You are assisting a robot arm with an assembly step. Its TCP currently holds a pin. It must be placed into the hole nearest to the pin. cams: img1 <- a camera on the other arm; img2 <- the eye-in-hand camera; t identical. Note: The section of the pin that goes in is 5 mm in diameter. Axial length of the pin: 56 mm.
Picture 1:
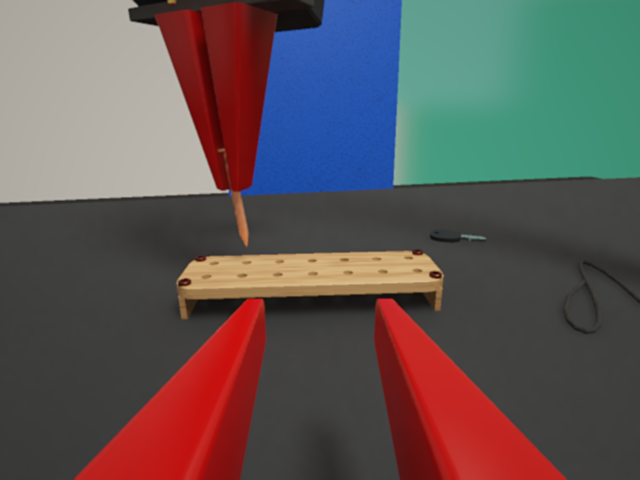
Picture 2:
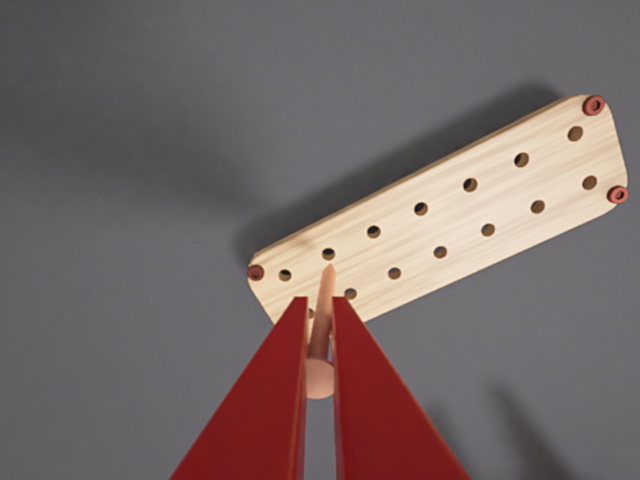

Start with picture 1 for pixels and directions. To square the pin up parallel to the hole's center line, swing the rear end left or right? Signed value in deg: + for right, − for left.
7
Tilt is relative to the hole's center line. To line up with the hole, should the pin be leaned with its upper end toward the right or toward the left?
Its upper end should be leaned toward the right.
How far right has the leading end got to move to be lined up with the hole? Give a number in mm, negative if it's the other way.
-0.6
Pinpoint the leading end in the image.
[246, 246]
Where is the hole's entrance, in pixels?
[246, 262]
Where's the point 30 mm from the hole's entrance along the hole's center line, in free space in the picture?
[243, 212]
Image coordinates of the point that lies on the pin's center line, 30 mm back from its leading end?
[236, 195]
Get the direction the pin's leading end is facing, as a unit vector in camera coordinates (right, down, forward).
[0.13, 0.93, 0.34]
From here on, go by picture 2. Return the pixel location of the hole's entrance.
[328, 254]
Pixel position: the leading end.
[330, 263]
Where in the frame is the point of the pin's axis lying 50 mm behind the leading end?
[316, 361]
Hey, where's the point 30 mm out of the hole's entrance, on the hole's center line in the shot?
[330, 289]
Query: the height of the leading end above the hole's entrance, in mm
10.1 mm
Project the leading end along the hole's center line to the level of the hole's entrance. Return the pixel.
[329, 253]
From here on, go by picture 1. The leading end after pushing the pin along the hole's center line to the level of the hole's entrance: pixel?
[247, 262]
